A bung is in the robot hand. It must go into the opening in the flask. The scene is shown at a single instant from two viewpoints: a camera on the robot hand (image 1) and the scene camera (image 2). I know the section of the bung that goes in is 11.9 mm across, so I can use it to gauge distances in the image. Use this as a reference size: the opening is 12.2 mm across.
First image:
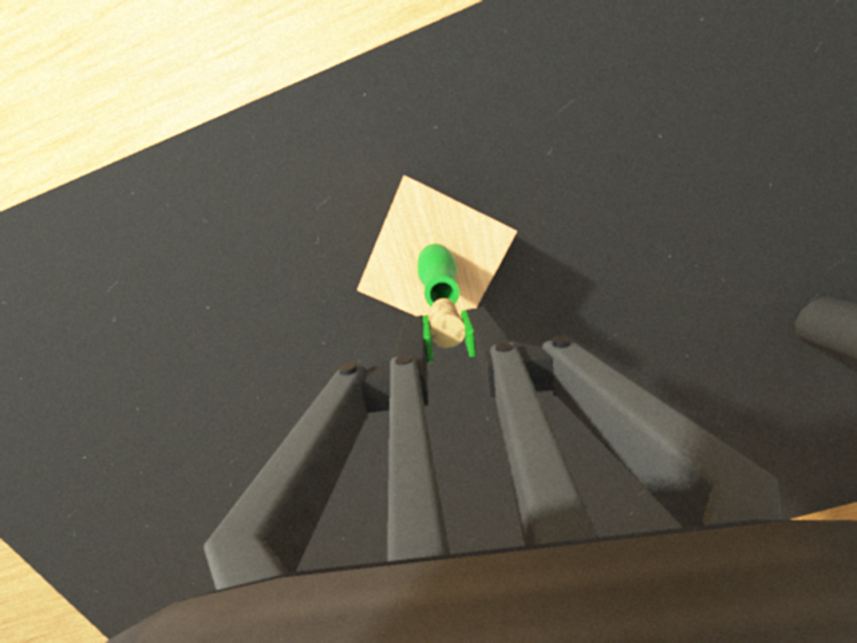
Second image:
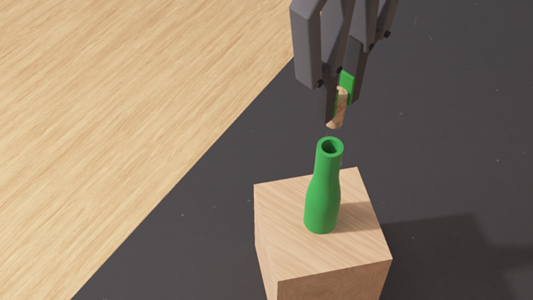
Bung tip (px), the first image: [444, 311]
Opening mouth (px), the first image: [441, 294]
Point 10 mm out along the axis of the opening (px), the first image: [443, 299]
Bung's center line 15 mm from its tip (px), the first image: [445, 322]
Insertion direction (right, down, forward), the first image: [-0.02, -0.34, 0.94]
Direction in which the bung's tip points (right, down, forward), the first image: [-0.01, -0.32, 0.95]
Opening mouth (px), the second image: [330, 146]
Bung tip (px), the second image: [333, 122]
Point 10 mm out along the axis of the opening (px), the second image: [331, 136]
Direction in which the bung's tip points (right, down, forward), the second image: [0.02, 0.63, 0.77]
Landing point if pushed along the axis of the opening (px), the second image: [330, 147]
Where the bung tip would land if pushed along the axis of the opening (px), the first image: [440, 295]
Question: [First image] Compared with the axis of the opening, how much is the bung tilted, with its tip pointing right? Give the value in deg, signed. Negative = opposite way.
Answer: 0.5
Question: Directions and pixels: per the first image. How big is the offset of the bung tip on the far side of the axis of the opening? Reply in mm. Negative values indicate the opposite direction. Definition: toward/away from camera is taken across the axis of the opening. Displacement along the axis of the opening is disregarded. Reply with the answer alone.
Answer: 1
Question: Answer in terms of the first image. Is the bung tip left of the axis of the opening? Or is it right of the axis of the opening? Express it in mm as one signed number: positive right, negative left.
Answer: -1
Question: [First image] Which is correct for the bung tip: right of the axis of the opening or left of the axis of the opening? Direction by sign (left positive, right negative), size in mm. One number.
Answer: 1
